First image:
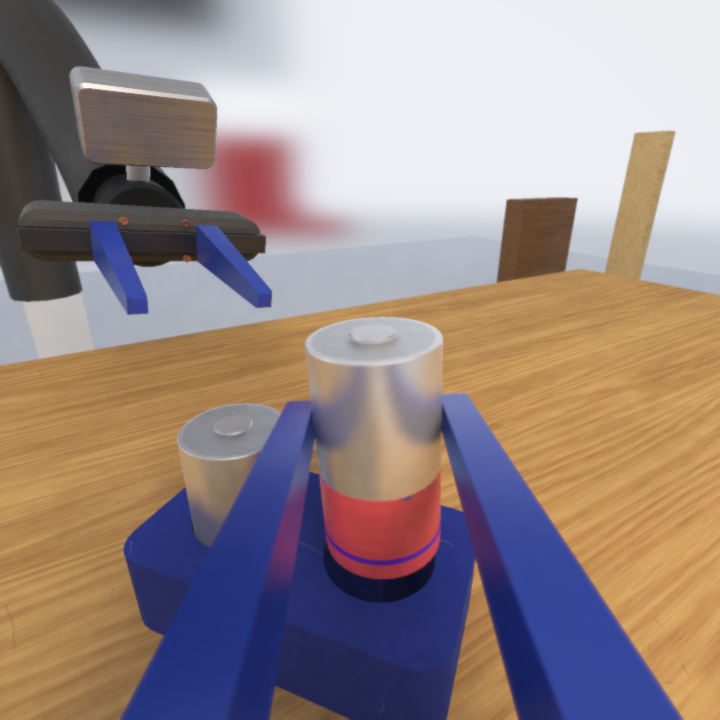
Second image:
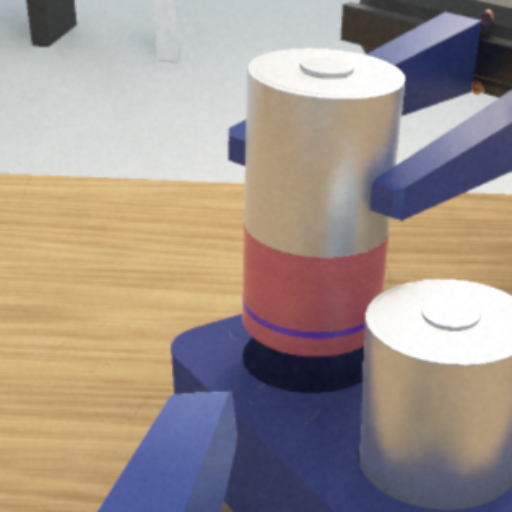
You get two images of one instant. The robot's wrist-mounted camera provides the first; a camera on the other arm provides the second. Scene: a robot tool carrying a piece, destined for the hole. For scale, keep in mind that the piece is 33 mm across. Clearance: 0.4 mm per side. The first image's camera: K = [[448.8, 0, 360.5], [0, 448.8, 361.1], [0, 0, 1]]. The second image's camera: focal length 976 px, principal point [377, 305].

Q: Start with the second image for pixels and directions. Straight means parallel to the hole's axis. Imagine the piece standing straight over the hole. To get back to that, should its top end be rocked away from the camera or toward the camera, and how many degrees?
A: Away from the camera, 2 degrees.

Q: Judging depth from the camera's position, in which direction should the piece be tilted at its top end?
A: Away from the camera's position

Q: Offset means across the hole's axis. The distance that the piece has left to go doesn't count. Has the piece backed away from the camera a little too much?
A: Yes

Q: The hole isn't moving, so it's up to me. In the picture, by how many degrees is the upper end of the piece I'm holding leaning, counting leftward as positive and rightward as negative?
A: -3°

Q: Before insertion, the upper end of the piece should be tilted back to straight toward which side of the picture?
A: Left

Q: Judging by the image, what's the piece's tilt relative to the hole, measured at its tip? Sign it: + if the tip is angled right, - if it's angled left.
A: -3°
